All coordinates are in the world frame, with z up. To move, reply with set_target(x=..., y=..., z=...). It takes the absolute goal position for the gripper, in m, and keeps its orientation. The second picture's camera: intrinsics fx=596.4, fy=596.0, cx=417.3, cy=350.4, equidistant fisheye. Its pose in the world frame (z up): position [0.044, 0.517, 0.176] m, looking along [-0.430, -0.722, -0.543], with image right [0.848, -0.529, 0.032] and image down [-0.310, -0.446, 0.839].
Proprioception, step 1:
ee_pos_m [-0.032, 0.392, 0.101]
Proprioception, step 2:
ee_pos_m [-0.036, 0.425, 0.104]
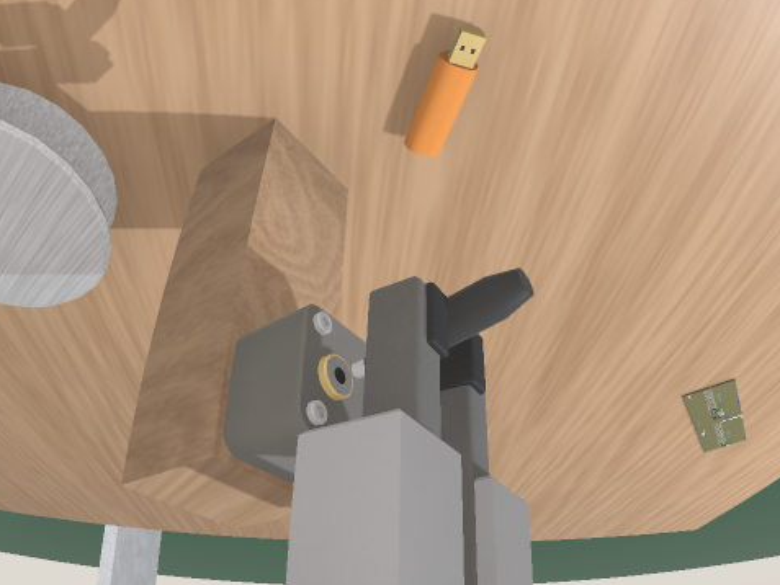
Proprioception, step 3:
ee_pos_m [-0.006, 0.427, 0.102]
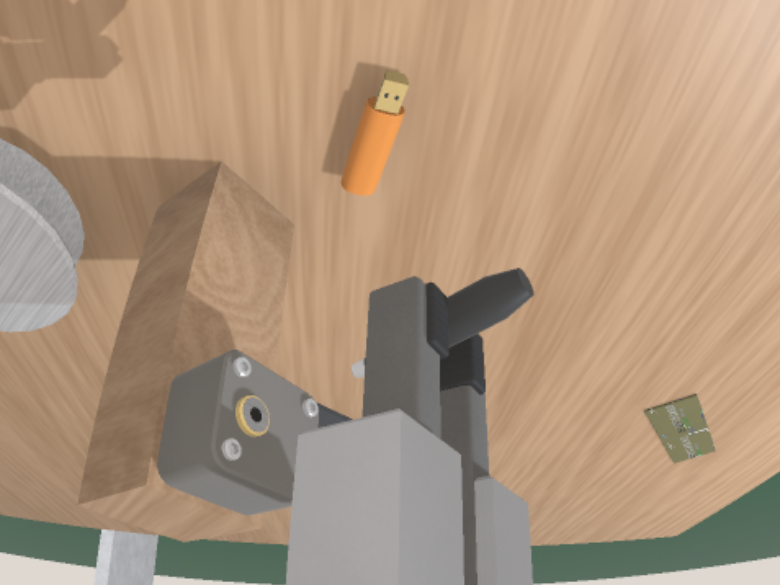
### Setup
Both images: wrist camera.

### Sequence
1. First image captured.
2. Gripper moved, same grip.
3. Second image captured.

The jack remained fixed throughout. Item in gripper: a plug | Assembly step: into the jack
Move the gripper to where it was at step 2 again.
set_target(x=-0.036, y=0.425, z=0.104)
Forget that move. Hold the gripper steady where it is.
set_target(x=-0.006, y=0.427, z=0.102)
